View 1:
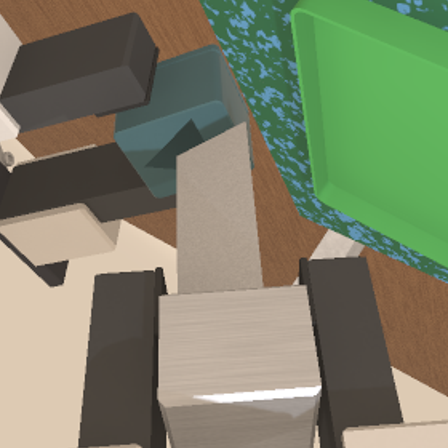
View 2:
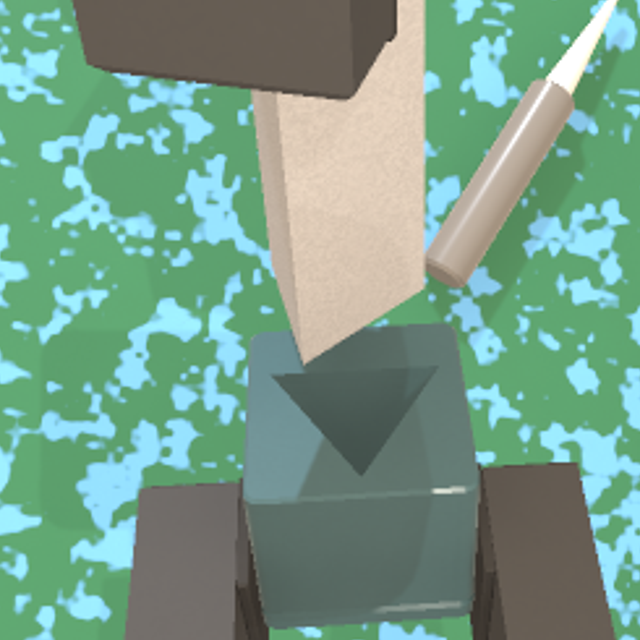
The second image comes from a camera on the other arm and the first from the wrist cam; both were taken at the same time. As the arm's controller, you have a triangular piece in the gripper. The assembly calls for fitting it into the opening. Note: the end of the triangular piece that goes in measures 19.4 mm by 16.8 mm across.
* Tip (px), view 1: (223, 153)
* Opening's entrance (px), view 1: (186, 153)
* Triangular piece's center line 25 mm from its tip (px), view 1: (228, 233)
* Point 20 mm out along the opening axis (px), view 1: (186, 213)
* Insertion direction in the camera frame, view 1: [-0.08, -0.76, 0.65]
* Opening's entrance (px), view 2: (357, 403)
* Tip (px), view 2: (333, 304)
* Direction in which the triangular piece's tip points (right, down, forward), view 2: [0.00, 0.72, 0.69]
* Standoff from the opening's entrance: 6 mm
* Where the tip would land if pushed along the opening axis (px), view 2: (336, 345)
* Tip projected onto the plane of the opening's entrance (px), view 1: (222, 135)

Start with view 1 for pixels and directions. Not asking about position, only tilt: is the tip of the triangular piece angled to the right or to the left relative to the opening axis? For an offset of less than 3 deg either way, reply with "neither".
neither

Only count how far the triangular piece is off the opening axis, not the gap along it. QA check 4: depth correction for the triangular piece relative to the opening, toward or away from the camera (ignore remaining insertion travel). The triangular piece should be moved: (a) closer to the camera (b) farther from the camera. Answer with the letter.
b

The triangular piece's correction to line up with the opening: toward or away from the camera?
Away

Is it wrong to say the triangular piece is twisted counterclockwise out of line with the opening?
Yes
